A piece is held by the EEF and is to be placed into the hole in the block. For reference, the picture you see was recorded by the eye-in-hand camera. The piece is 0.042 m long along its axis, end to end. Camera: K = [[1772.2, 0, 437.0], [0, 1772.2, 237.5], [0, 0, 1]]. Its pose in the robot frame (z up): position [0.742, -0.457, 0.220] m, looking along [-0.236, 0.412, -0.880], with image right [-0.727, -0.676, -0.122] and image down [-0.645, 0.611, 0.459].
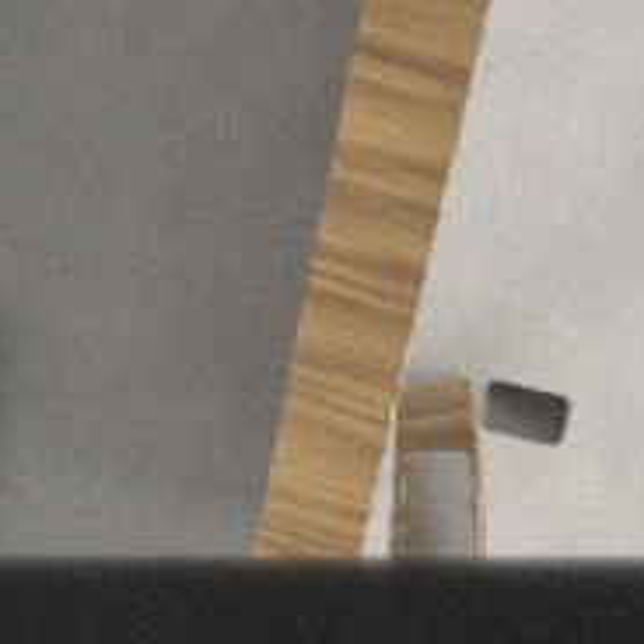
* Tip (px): [438, 404]
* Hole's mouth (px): [524, 413]
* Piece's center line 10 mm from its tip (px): [438, 446]
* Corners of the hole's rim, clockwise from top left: [489, 377], [574, 398], [559, 448], [476, 428]
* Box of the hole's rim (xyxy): [476, 377, 574, 448]
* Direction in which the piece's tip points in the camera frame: [0.00, -0.32, 0.95]
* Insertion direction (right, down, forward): [0.12, -0.46, 0.88]
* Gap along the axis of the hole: 1.7 mm
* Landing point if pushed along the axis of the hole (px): [440, 395]
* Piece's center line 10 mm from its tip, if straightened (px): [425, 460]
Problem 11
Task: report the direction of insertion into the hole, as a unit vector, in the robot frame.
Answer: [0.00, 0.00, -1.00]
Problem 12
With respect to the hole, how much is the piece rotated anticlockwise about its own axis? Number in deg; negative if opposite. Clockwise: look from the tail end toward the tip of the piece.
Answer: 23
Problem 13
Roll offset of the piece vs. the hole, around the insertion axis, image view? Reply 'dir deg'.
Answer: ccw 23
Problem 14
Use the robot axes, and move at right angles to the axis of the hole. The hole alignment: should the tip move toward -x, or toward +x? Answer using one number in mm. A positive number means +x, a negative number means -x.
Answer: -7.4
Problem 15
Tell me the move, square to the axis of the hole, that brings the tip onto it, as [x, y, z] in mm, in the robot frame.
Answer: [-7.4, -4.9, 0.0]
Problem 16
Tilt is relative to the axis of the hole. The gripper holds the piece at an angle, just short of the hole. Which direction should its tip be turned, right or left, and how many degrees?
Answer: Right, 6 degrees
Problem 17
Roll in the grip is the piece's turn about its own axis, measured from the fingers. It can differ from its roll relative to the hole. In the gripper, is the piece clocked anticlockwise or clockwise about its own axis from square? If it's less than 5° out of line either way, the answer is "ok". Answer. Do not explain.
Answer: Anticlockwise
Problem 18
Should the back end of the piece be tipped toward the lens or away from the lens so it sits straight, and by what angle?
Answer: Away from the lens, 10°
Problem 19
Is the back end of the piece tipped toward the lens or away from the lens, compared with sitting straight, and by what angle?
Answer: Toward the lens, 10°
